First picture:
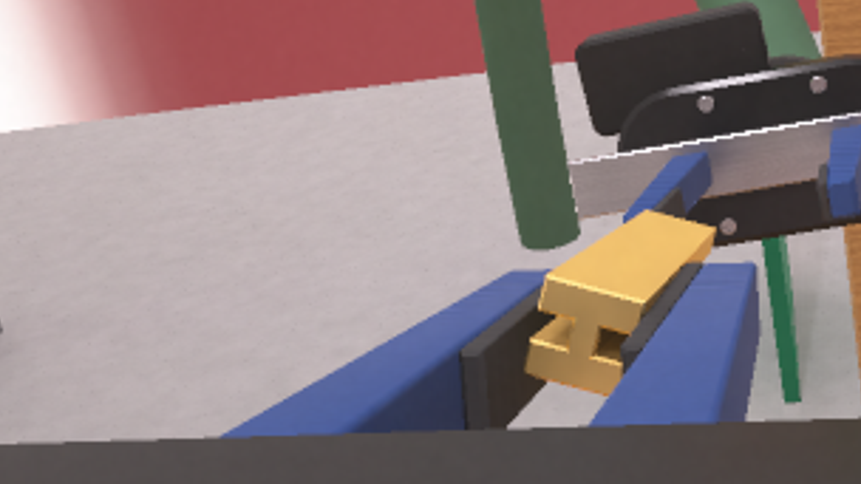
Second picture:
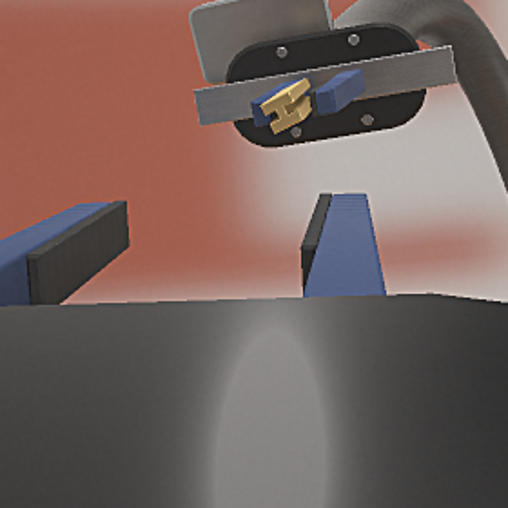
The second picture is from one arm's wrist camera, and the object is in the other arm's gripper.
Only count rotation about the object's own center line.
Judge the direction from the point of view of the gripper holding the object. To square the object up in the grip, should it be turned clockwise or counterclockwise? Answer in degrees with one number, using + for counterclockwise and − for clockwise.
17
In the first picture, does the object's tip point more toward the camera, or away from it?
Away
